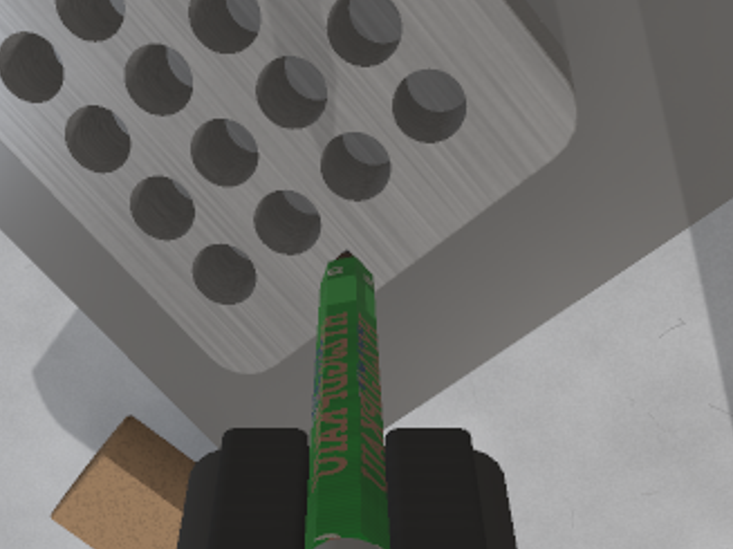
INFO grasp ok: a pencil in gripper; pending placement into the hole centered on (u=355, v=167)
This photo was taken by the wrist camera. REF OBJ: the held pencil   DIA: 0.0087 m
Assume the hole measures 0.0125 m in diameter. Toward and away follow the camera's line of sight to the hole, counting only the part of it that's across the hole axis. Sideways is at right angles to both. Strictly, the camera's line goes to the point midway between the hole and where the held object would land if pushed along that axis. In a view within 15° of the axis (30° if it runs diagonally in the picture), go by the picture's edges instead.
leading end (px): (346, 252)
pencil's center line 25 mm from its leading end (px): (346, 312)
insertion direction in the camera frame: [0.17, -0.42, 0.89]
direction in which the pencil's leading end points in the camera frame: [0.00, -0.42, 0.91]
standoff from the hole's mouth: 9.2 mm
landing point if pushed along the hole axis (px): (355, 233)
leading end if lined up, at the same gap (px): (346, 183)
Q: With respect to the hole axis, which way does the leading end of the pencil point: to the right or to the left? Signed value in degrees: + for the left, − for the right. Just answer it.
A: 8.4
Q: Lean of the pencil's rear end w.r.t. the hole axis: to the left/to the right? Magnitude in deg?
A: 8.4° right
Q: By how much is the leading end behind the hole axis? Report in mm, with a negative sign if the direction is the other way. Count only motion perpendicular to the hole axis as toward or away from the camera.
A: 11.2
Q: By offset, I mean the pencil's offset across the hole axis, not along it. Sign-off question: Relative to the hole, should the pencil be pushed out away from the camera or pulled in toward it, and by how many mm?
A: In toward the camera, 11.2 mm
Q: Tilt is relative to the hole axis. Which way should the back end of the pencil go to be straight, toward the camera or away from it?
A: Away from the camera, by 4.7°.
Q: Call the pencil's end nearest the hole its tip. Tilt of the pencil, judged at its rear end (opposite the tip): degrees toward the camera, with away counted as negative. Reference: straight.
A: 4.7°
